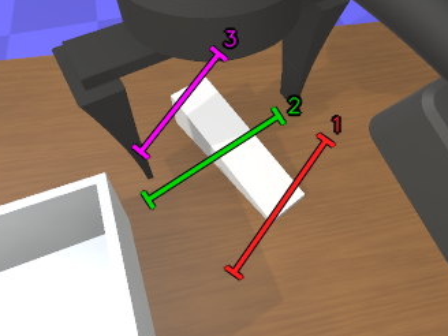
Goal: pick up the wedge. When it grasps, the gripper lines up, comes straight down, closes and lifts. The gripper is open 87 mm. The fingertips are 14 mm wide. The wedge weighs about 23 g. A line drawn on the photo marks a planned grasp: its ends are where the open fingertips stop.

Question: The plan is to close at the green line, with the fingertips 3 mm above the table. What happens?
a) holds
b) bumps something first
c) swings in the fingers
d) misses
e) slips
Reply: a
